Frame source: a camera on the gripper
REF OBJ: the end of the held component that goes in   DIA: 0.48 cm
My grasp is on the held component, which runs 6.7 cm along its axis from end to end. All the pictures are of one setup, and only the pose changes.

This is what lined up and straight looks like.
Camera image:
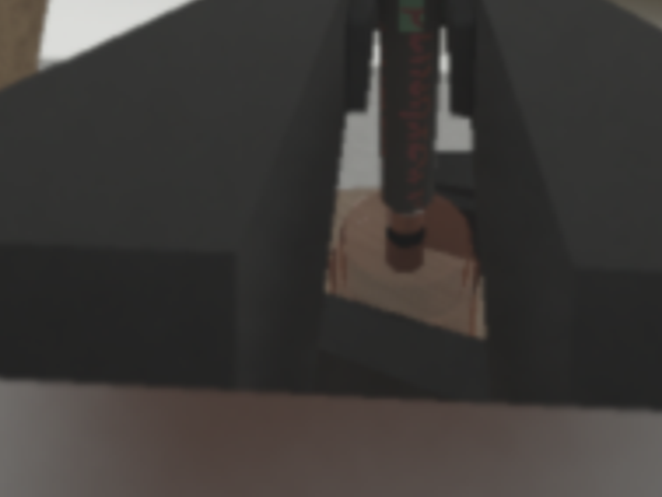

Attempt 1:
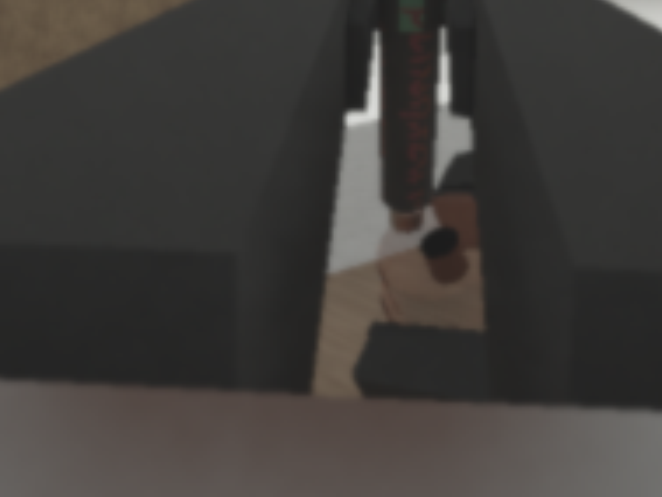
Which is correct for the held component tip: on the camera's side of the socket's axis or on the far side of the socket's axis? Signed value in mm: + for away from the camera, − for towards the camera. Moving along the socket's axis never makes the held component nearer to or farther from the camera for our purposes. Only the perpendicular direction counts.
4.8

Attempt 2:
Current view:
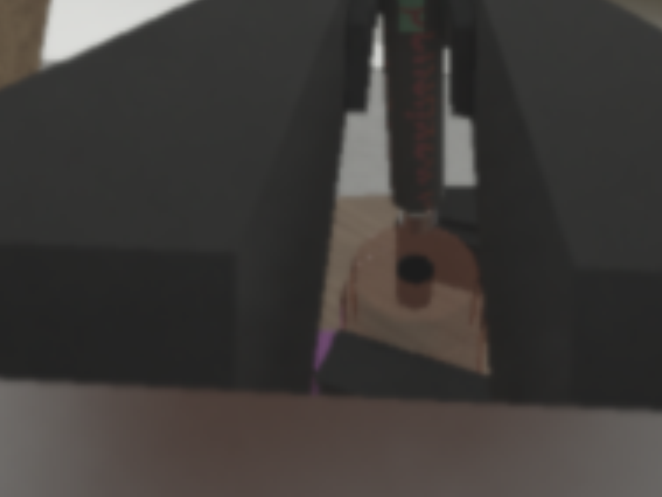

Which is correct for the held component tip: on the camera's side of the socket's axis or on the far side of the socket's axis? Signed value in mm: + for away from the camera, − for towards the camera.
-1.1

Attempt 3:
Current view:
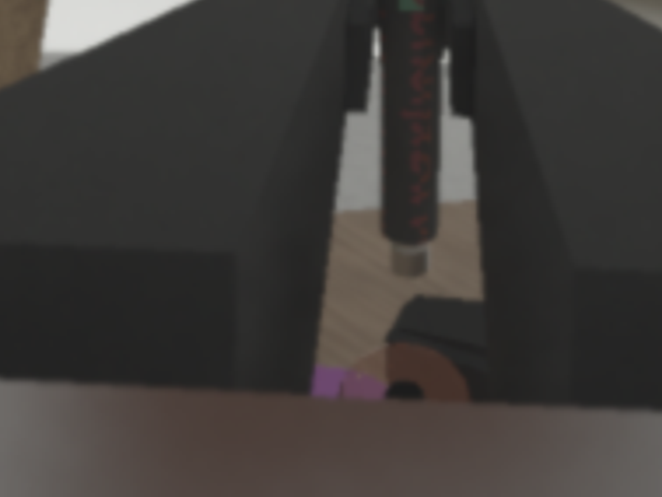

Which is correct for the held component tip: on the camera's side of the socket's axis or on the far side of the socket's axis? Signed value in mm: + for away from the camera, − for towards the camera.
-0.1

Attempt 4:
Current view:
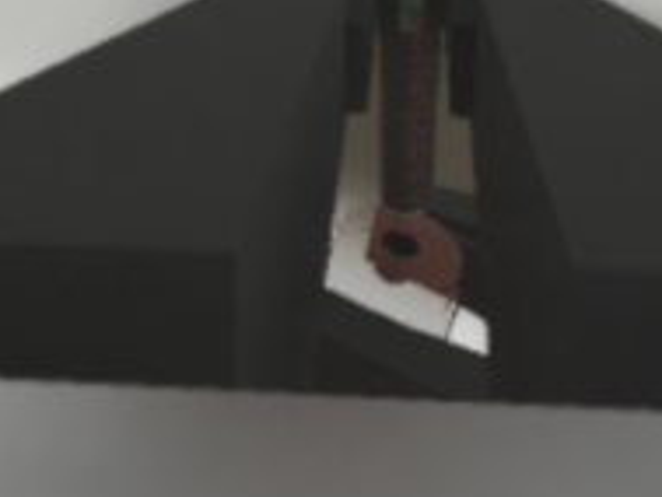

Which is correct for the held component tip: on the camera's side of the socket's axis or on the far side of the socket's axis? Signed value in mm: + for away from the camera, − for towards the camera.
-1.1

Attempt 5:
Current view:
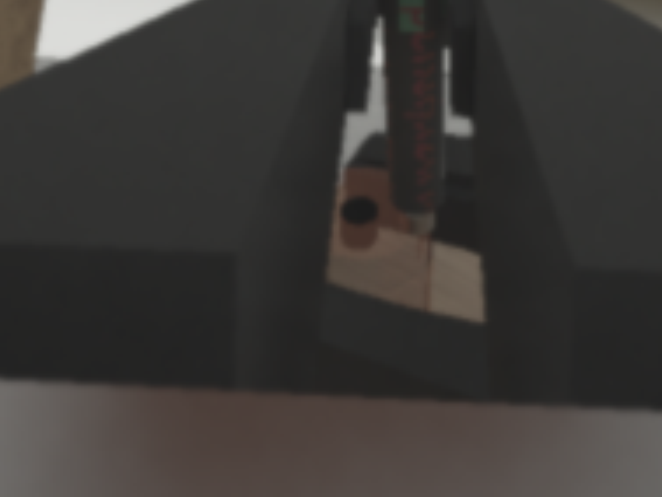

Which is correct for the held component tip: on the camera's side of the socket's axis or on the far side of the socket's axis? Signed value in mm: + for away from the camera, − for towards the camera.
-4.2

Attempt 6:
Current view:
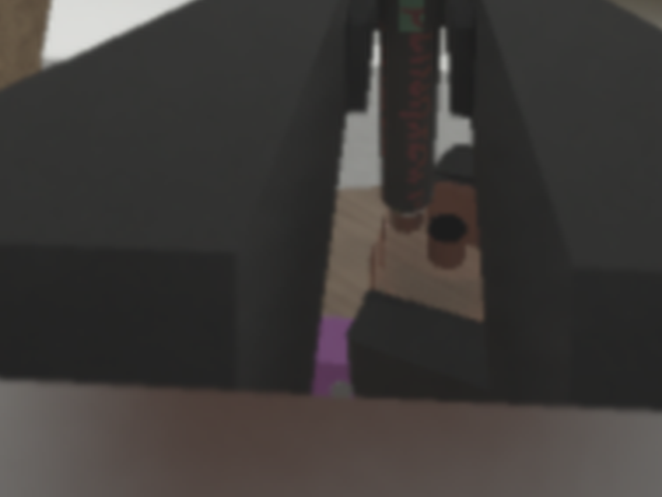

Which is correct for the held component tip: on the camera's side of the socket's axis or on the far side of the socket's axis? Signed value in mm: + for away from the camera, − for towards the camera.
0.6

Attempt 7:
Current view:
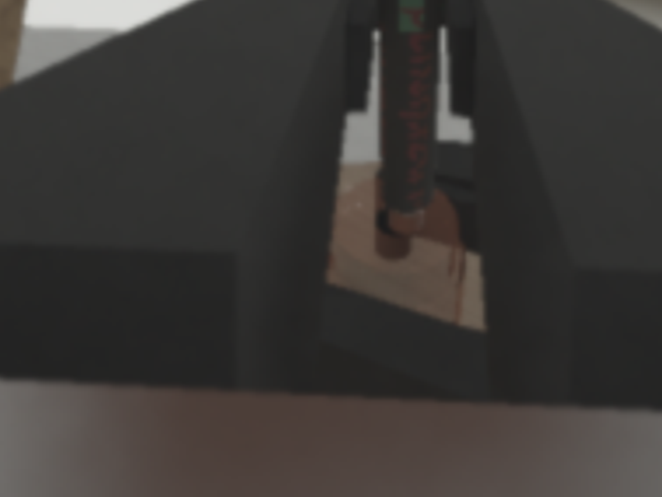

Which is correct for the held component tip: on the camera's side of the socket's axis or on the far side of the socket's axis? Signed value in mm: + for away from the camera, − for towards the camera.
-2.1
